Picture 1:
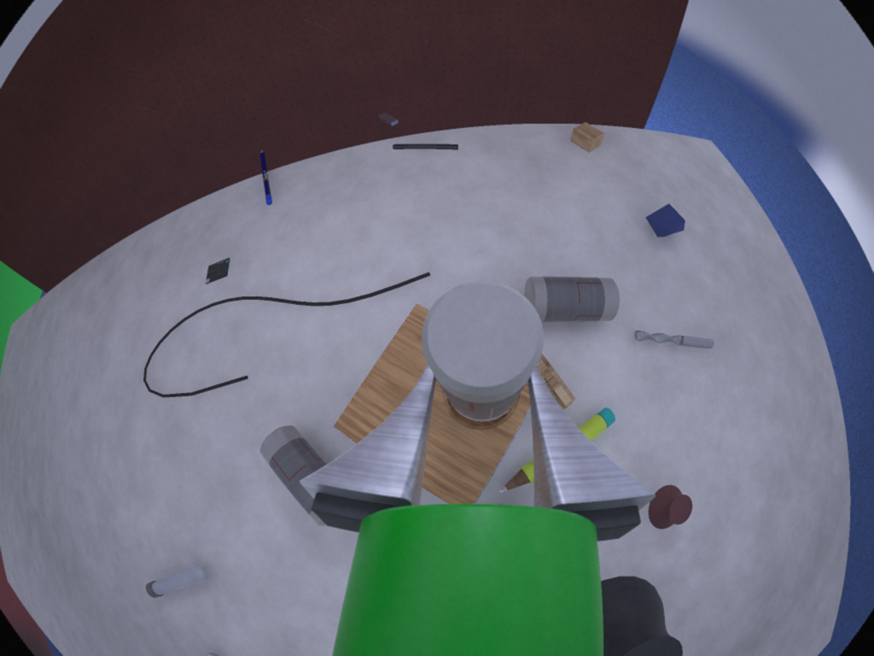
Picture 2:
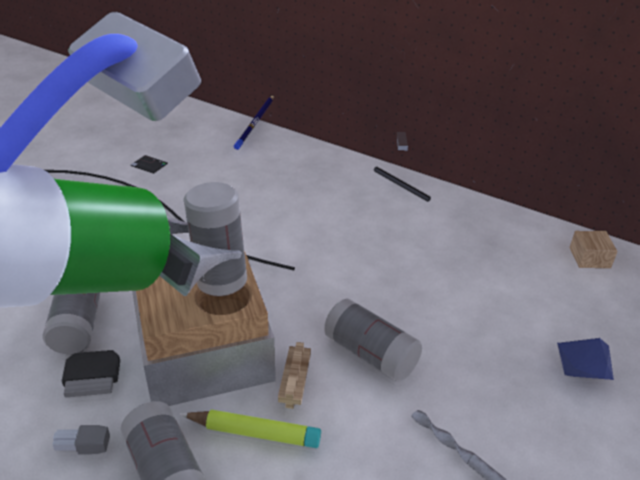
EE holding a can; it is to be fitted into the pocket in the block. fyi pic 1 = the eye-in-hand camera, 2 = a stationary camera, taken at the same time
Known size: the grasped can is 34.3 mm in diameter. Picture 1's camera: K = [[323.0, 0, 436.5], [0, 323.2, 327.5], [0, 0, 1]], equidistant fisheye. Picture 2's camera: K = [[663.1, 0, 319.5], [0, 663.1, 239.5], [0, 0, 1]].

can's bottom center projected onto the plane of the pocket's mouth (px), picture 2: (223,294)
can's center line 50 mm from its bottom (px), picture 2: (214,221)
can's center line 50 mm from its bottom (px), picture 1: (482,354)
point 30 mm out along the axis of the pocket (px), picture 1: (485,377)

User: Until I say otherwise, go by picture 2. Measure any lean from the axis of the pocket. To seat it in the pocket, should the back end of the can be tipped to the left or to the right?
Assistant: right
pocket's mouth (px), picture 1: (481,391)
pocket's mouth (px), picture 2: (223,294)
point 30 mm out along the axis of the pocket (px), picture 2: (220,261)
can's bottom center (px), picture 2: (222,281)
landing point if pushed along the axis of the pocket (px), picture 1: (481,391)
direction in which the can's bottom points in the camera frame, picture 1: [0.13, 0.38, 0.92]

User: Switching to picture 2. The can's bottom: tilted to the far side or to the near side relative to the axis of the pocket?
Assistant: near side

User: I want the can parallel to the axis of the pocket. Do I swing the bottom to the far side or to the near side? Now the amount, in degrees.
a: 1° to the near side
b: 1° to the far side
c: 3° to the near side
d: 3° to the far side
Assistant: d
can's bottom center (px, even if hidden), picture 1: (482,386)
